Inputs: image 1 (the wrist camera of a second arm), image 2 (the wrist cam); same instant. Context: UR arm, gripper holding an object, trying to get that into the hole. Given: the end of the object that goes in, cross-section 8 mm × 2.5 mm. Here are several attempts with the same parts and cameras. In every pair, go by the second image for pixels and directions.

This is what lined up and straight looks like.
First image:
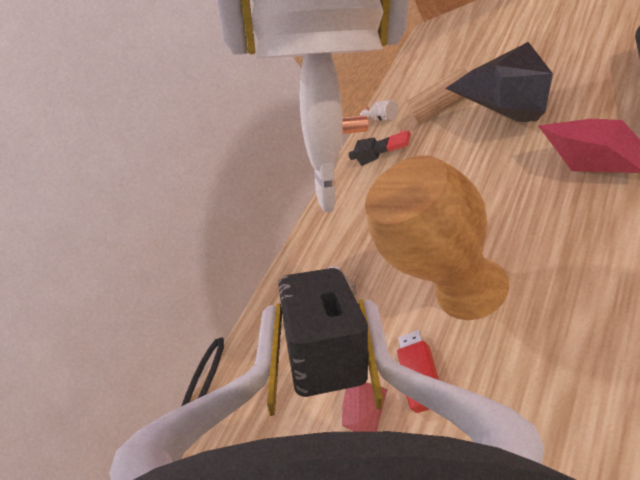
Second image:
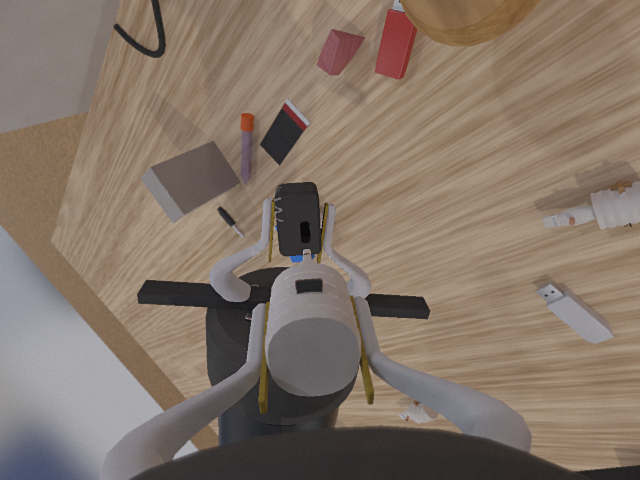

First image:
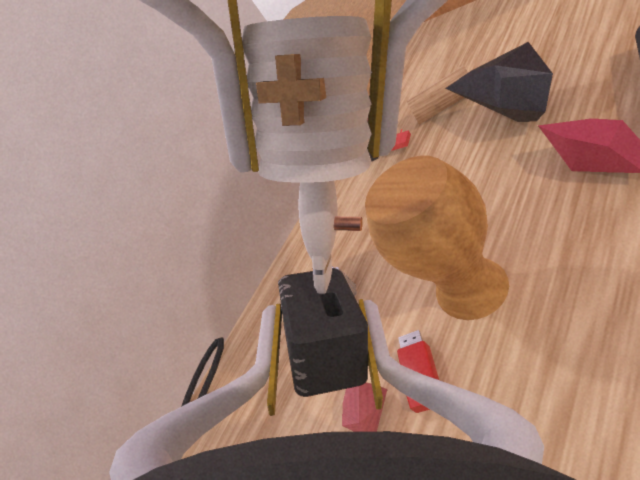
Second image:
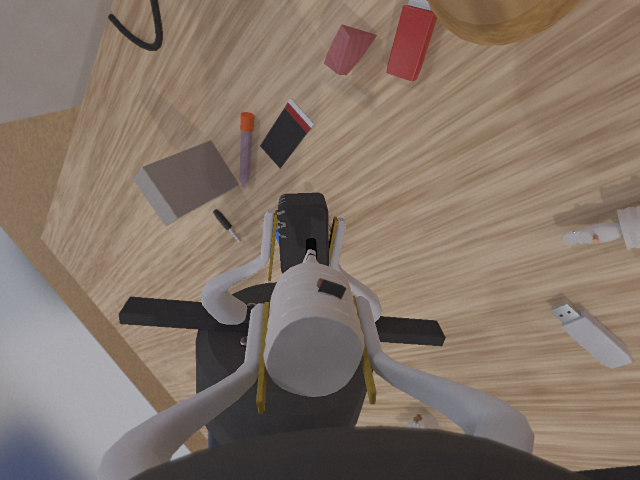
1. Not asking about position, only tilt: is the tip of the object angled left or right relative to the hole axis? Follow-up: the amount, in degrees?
0 deg
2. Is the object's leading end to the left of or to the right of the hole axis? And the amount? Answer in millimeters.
left, 1 mm
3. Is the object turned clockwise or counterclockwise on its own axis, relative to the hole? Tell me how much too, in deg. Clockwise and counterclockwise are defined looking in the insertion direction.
clockwise, 24 deg
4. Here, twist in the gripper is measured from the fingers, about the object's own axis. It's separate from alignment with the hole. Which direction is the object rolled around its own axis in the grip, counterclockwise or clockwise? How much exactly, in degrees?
clockwise, 25 deg
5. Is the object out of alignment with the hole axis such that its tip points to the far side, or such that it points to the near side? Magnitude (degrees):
0 deg

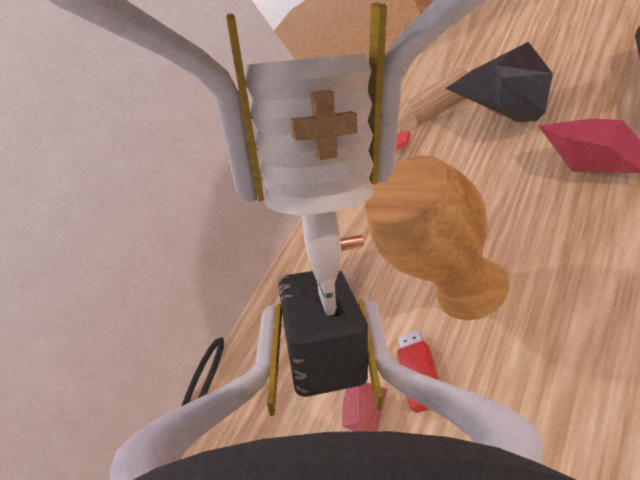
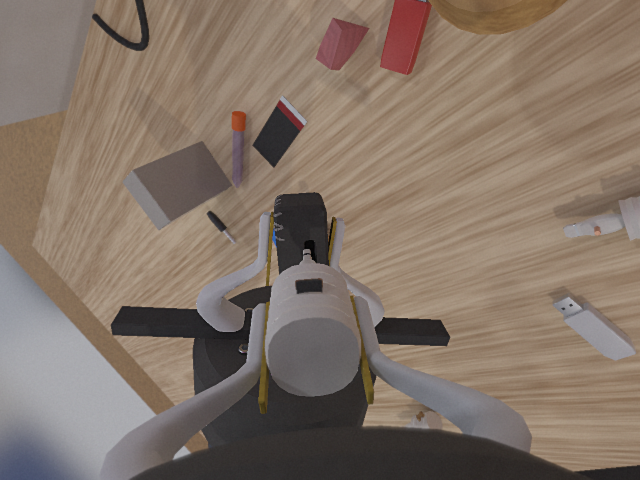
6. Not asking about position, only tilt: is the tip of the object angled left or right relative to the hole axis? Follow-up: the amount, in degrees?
right, 1 deg
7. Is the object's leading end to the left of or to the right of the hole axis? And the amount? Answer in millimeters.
left, 1 mm
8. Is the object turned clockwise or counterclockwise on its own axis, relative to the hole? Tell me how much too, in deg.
0 deg
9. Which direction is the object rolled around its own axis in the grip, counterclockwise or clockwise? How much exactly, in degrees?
0 deg
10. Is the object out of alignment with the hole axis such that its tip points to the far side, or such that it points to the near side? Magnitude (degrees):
0 deg
